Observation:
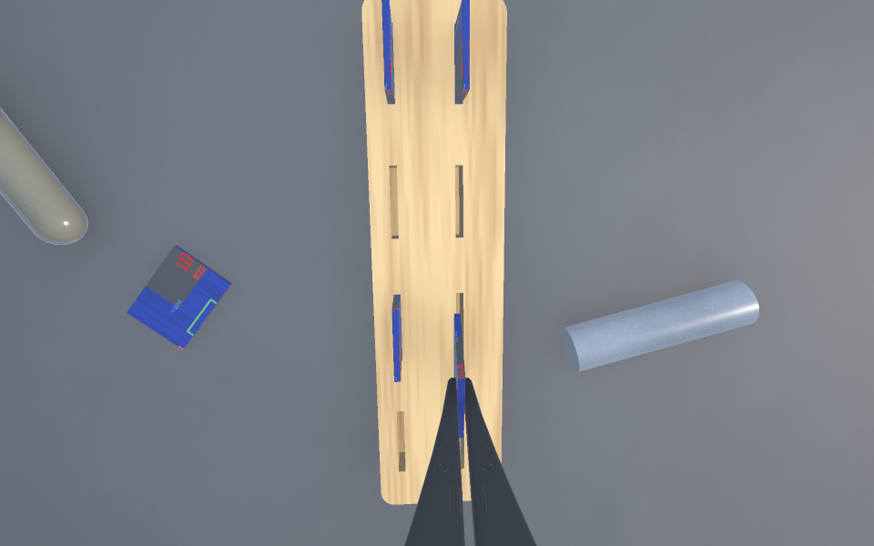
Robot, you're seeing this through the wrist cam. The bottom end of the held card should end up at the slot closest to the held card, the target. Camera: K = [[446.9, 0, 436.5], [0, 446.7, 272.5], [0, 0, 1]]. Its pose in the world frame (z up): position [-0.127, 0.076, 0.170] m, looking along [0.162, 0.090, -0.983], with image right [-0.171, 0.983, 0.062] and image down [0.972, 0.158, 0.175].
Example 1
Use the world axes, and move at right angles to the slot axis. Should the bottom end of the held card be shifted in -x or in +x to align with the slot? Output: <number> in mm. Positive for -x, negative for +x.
+4.5

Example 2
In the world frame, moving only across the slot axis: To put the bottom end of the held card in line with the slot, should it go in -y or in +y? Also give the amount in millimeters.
+y, 0.8 mm

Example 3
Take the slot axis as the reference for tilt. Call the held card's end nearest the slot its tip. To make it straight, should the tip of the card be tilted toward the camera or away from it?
The tip should be tilted 17° away from the camera.

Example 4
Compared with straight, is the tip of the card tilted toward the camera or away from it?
The tip is tilted 17° toward the camera.

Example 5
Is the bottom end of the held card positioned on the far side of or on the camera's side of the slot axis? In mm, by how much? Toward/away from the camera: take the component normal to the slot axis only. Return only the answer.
far side, 3.6 mm

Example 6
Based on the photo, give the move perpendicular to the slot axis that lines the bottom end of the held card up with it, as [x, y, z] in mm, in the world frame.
[-4.5, 0.8, 0.0]

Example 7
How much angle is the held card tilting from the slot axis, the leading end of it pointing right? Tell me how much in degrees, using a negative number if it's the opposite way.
+9

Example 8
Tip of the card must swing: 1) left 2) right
1

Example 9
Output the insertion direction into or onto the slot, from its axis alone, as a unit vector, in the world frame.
[0.00, 0.00, -1.00]

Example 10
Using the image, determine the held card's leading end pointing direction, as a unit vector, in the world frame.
[-0.33, 0.00, -0.94]

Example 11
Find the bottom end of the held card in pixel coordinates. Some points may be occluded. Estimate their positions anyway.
(456, 341)

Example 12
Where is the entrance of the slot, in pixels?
(459, 326)

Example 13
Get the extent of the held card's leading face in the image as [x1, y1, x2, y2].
[453, 313, 460, 367]

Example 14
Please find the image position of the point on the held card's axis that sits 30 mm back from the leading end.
(460, 404)

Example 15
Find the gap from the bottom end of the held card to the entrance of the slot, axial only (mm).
4.0 mm

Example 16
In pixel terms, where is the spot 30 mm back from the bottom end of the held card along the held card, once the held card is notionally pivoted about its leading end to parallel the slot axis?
(467, 375)

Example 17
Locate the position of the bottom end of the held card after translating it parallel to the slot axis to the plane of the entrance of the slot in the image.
(455, 337)

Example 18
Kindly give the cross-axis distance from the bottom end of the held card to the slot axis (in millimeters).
4.6 mm
